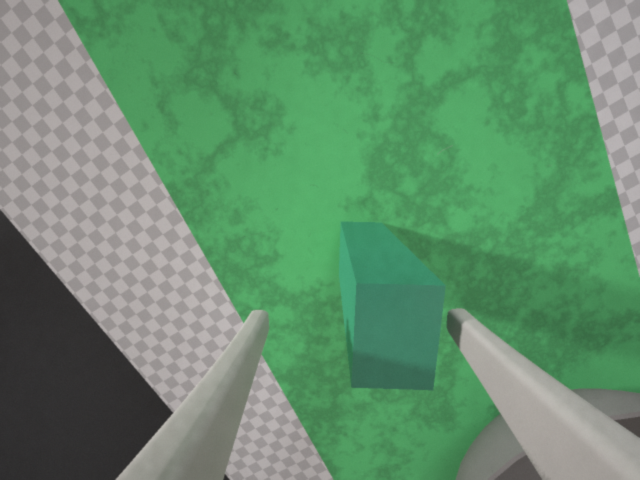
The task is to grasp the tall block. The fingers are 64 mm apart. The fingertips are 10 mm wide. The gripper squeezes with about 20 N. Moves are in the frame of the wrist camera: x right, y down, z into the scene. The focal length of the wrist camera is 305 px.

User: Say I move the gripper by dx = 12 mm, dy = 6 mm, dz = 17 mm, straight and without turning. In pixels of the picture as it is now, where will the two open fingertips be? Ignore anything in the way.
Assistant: (304, 324) and (458, 323)

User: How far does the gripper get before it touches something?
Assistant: All the way
